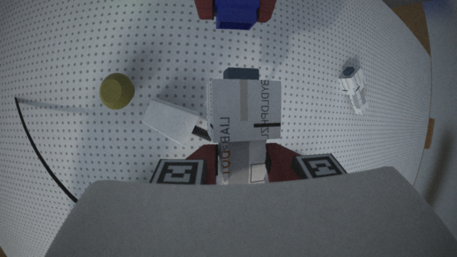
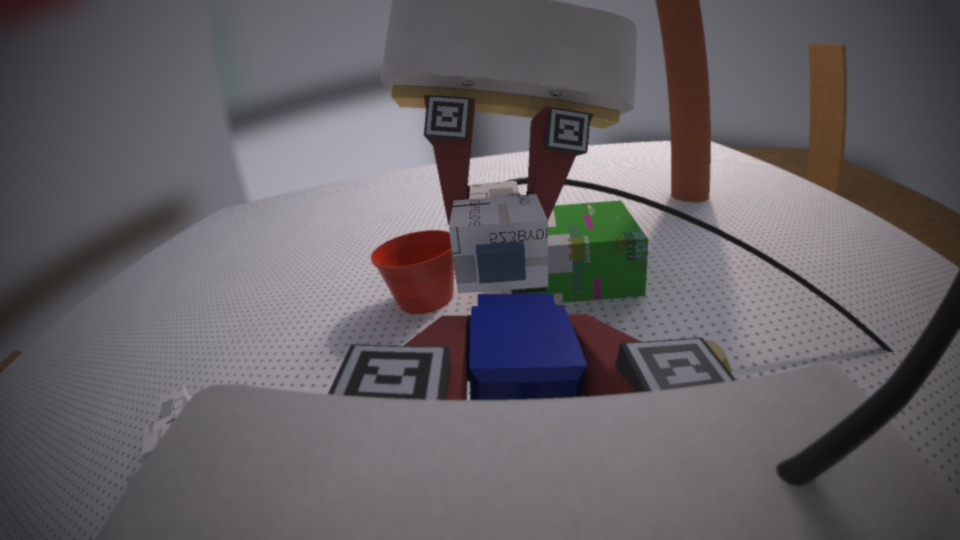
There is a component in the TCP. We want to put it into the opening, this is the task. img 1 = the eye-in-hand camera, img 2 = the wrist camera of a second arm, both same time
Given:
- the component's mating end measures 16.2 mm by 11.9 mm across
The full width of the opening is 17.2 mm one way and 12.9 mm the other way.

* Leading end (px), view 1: (240, 69)
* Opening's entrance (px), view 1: (235, 25)
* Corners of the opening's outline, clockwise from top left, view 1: (220, 21), (253, 23), (247, 29), (218, 28)
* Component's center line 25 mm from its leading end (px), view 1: (241, 116)
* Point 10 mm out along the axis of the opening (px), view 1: (235, 42)
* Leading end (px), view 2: (501, 267)
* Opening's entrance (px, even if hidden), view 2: (513, 318)
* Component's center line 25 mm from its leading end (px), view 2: (498, 237)
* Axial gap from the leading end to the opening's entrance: 25.6 mm
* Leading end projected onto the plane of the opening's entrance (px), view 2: (506, 304)
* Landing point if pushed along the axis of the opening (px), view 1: (240, 23)
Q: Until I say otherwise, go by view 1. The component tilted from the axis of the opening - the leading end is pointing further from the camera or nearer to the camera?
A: Further
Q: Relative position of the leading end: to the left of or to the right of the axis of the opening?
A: Right
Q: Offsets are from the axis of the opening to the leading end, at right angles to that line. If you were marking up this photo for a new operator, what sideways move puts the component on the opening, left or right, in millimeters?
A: Left, 2.8 mm
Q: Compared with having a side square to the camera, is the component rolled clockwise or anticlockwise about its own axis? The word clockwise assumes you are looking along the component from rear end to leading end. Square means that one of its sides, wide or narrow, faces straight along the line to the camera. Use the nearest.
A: Clockwise
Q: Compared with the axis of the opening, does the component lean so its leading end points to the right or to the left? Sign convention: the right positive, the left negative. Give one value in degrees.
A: -1
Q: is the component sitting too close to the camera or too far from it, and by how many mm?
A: too close to the camera, 4.0 mm
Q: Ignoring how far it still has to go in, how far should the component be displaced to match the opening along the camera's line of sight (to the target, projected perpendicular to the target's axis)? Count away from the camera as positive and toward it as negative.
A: +4.0 mm
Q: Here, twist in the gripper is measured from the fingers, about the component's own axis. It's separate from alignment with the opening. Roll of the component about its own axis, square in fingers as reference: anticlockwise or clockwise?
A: Clockwise
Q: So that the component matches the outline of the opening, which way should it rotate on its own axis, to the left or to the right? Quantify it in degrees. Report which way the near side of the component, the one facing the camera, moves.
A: Left, 5 degrees
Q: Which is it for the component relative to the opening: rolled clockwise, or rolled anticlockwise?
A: Clockwise
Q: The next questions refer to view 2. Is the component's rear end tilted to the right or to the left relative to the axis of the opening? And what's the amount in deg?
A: Right, 1 degree
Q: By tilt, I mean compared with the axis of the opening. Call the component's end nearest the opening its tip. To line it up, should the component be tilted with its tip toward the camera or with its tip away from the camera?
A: Tilt it 5° with its tip toward the camera.
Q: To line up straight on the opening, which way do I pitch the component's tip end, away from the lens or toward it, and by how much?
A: Toward the lens, 5°
